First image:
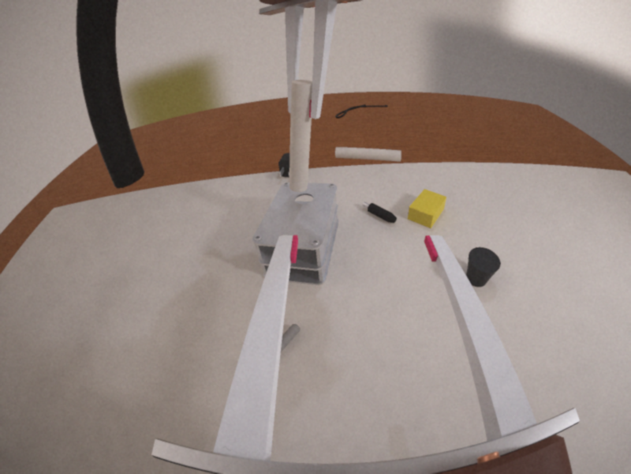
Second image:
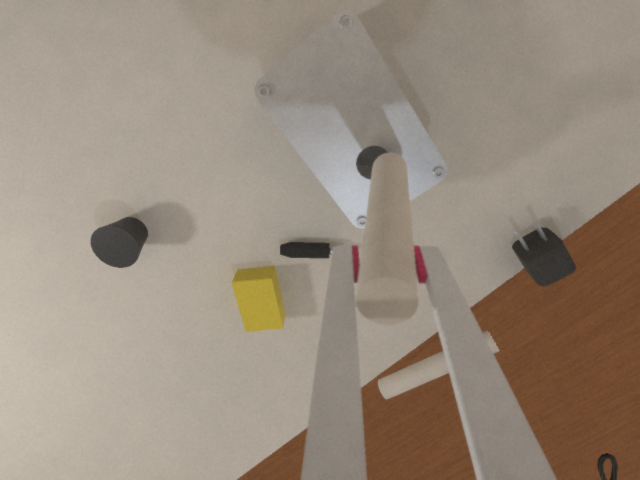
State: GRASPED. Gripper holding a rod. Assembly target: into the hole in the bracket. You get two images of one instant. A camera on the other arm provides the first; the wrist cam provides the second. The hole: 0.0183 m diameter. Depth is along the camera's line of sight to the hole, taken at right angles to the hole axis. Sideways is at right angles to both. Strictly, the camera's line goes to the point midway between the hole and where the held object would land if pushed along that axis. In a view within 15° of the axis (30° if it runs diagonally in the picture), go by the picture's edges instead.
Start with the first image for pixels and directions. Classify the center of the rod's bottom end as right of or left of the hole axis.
Left

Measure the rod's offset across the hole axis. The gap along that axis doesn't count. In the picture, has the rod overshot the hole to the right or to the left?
It has overshot to the left.

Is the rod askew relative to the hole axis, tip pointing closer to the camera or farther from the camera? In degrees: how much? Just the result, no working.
Farther, 4°

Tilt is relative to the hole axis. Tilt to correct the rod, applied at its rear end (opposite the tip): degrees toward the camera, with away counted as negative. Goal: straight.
-4°

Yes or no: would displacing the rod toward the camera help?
Yes

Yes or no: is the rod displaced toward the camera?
No

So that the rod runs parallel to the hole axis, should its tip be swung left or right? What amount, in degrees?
Right, 8°
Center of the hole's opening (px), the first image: (303, 198)
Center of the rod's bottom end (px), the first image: (298, 187)
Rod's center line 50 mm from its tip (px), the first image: (300, 139)
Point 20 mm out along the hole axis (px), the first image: (301, 180)
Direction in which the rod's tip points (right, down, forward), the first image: [-0.07, 0.73, 0.68]
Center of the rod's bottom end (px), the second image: (389, 169)
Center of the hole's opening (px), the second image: (373, 163)
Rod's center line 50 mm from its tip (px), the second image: (388, 215)
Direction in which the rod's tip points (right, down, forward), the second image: [0.15, -0.52, 0.84]
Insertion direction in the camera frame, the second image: [0.02, -0.46, 0.89]
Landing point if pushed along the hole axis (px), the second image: (386, 163)
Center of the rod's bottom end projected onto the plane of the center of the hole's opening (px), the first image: (299, 195)
